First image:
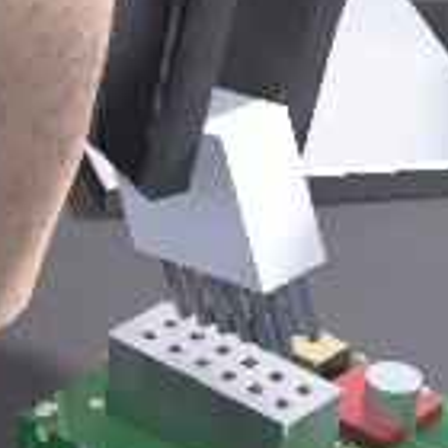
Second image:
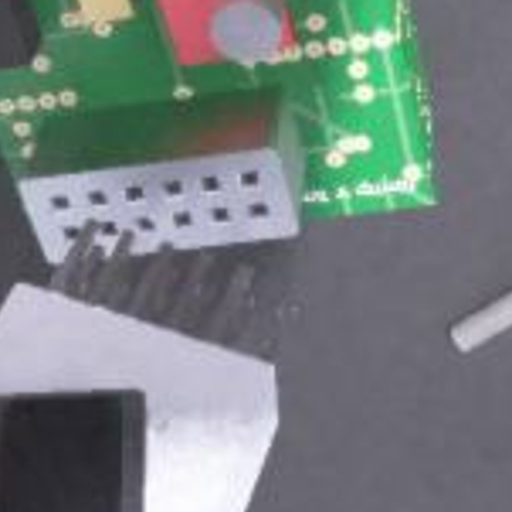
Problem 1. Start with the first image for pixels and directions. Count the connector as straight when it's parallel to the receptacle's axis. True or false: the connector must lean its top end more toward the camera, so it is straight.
True

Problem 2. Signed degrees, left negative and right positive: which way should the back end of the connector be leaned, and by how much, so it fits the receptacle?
+19°

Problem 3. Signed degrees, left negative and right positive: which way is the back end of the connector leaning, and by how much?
-19°

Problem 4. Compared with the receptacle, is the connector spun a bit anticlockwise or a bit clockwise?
clockwise

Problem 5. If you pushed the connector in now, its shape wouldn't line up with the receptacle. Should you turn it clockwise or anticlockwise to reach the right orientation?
Turn it anticlockwise.

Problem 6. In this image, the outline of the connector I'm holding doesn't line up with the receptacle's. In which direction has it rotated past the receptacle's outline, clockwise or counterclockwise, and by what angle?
Clockwise, 13°.

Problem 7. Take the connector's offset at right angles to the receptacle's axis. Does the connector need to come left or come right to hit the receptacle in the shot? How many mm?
Left, 2 mm

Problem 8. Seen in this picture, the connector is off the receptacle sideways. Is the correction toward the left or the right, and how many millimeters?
Toward the left, 2 mm

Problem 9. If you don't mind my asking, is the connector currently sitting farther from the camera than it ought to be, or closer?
closer

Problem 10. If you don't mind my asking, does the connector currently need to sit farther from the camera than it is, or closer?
farther

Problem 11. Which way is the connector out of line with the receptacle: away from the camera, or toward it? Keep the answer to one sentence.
It is out of line toward the camera.
